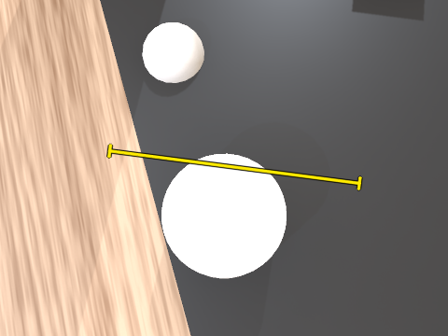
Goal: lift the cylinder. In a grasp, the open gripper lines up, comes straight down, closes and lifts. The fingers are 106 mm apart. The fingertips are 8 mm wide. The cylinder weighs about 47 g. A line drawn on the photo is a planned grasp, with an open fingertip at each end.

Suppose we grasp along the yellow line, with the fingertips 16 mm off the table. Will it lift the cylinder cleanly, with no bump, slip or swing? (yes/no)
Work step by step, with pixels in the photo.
Open fingertips: [109, 150] and [359, 183]
Way in: clear.
The fingers overlap it by 15 mm from their tips.
They only catch its edge, so the first finger pushes it aside.
Answer: no
